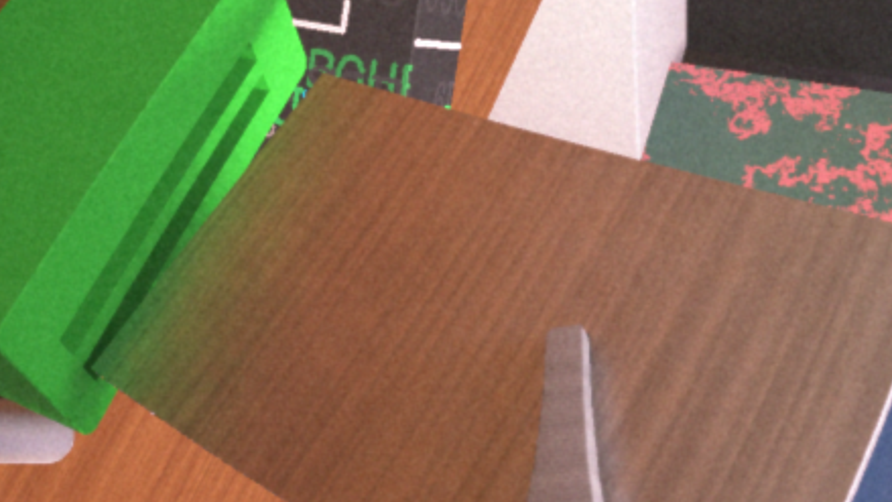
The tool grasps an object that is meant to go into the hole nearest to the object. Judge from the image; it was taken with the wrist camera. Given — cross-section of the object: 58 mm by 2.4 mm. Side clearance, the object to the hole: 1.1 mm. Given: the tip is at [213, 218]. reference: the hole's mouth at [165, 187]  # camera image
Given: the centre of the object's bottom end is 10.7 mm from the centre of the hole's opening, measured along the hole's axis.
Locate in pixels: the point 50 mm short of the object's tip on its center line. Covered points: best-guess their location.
[487, 338]

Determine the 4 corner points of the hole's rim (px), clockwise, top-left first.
[249, 41], [257, 60], [73, 356], [58, 340]

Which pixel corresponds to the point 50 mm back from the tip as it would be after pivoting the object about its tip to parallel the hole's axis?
[538, 299]

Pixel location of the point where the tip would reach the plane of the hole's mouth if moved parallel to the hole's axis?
[157, 201]

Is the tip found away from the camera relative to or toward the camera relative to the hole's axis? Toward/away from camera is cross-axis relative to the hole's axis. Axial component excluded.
toward

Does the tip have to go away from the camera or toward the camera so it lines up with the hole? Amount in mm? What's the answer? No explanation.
away, 1.2 mm

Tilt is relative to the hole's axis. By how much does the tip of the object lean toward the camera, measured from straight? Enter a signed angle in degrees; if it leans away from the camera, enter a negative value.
-15°

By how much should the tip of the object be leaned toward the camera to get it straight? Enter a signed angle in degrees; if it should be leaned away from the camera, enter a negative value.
15°

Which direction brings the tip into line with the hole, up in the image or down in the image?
up

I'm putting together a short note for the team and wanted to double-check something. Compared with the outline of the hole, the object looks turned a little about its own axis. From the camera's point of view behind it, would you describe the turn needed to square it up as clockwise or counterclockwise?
Clockwise

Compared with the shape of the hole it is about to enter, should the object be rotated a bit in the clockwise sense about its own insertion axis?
Yes

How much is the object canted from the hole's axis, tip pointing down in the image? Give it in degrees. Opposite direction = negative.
-7

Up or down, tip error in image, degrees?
Up 7°
